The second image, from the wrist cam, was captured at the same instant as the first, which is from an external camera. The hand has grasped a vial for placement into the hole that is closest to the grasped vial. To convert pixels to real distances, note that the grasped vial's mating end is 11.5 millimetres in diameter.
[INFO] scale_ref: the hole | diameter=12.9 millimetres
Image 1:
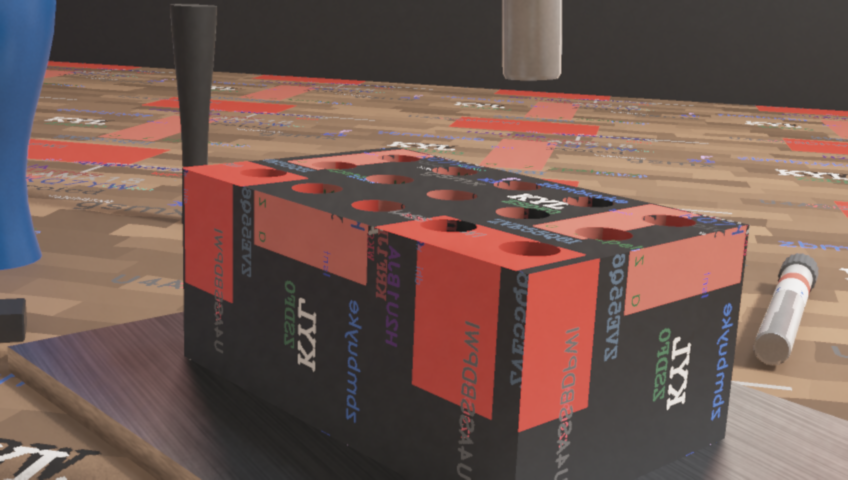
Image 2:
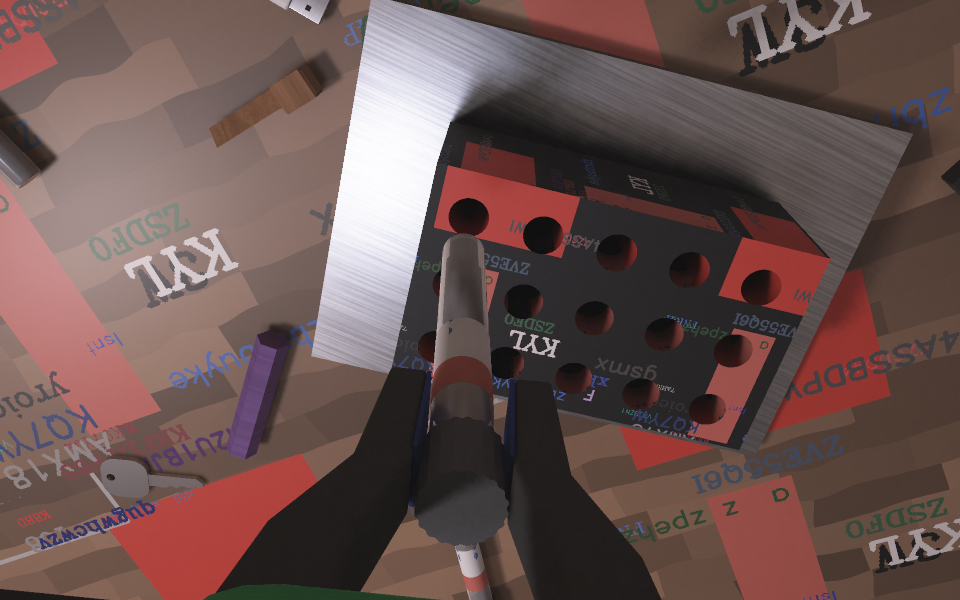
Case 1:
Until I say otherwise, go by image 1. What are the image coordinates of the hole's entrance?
(529, 248)

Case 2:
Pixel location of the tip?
(531, 78)

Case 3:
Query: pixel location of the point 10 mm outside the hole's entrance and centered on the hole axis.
(532, 201)

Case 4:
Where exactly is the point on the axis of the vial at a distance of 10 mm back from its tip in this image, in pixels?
(531, 26)

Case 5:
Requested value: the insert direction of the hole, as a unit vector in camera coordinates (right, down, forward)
[-0.04, 0.97, 0.24]

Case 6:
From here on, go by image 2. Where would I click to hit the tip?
(463, 251)

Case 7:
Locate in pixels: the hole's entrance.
(468, 217)

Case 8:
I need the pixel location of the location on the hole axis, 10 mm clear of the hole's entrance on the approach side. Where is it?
(466, 228)

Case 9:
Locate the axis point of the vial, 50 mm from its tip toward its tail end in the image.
(462, 335)

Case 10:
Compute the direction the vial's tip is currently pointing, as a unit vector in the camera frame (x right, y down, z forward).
[-0.01, -0.41, 0.91]

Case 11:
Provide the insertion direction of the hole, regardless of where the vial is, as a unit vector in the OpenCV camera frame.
[0.05, -0.43, 0.90]

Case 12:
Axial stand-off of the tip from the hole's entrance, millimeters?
35 mm

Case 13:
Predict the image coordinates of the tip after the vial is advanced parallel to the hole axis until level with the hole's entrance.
(470, 208)

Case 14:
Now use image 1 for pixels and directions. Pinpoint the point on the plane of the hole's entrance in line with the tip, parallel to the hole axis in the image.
(520, 250)

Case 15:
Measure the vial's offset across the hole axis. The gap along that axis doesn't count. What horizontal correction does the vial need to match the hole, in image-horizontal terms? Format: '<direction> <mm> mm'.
right 2 mm

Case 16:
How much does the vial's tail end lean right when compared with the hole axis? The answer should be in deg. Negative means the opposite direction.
-3.6

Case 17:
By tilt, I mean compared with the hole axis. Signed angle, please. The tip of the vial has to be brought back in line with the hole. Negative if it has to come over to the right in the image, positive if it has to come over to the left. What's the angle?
3.6°

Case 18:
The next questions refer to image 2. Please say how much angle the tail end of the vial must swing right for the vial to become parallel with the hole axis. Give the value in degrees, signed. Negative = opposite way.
-3.1
